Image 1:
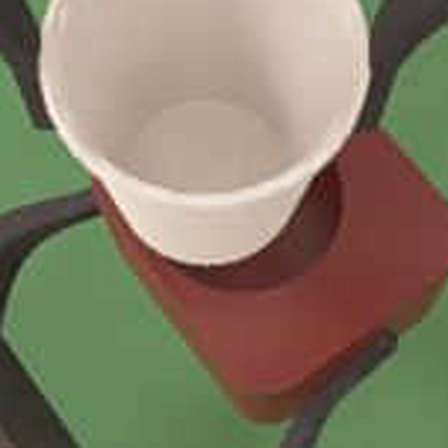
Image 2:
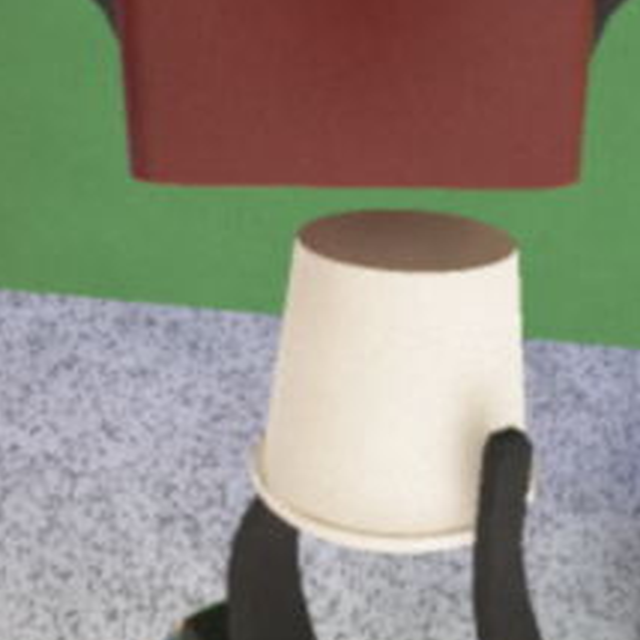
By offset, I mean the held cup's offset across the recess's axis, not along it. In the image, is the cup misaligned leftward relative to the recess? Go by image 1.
Yes

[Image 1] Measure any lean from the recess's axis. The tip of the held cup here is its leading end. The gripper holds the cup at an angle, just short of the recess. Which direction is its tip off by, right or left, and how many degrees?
Left, 3.0 degrees
